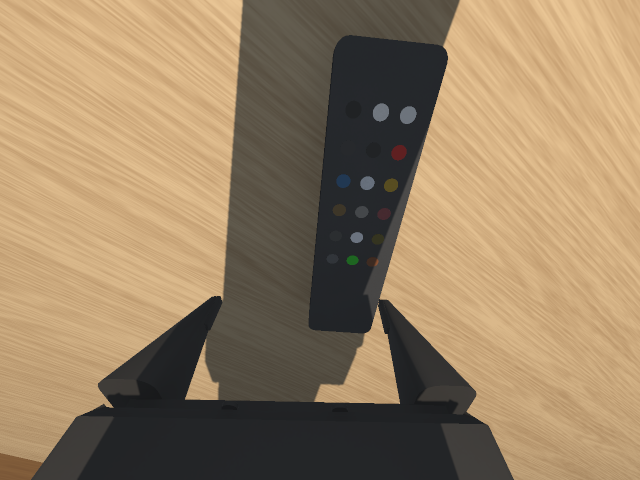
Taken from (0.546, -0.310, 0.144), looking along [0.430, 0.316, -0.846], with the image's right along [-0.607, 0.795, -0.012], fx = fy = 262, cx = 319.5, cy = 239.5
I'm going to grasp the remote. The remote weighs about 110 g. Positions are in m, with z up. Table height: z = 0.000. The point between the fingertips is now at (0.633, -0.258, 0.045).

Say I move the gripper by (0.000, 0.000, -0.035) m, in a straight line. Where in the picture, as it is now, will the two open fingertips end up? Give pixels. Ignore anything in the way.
(239, 259) and (368, 262)

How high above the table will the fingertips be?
0.010 m

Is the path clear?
No.

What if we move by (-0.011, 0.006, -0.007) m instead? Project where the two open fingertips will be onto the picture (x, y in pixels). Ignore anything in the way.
(244, 282) and (397, 285)

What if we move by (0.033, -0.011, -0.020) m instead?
(193, 298) and (323, 301)
